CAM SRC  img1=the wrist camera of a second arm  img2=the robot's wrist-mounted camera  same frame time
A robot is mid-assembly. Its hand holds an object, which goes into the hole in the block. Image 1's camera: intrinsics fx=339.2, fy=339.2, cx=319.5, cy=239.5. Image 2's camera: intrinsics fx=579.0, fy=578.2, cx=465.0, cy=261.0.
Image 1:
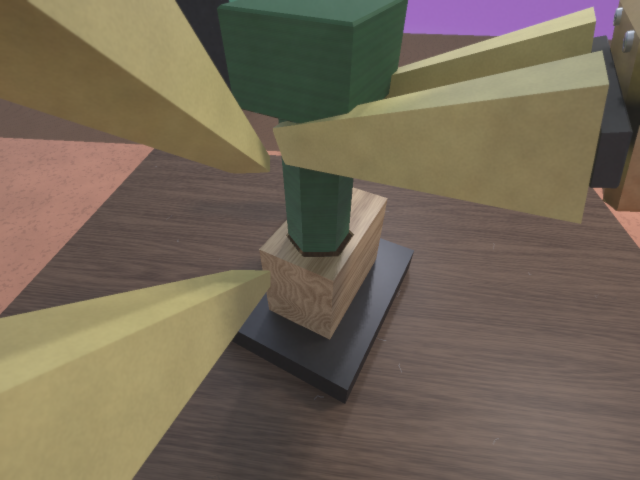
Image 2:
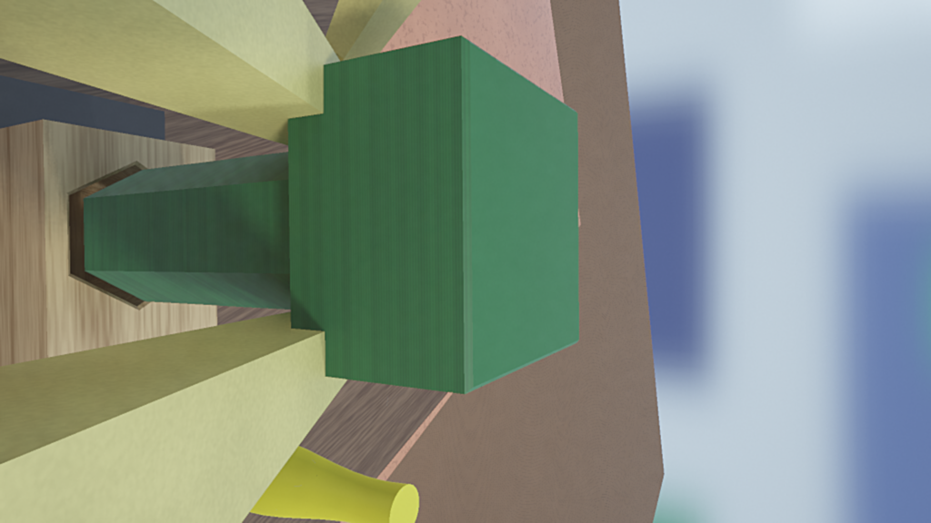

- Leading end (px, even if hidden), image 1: [318, 234]
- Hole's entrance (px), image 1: [320, 235]
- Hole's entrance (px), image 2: [138, 235]
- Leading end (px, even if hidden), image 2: [142, 235]
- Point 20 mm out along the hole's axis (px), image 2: [179, 234]
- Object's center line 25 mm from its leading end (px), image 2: [195, 234]
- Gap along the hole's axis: 0 mm
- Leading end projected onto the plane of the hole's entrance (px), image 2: [141, 235]
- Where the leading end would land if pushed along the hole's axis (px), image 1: [318, 234]
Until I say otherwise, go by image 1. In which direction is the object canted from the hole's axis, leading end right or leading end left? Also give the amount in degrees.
0°
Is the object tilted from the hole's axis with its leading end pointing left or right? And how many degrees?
0°
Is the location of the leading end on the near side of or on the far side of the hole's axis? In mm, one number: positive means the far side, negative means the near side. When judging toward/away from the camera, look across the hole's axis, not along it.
1
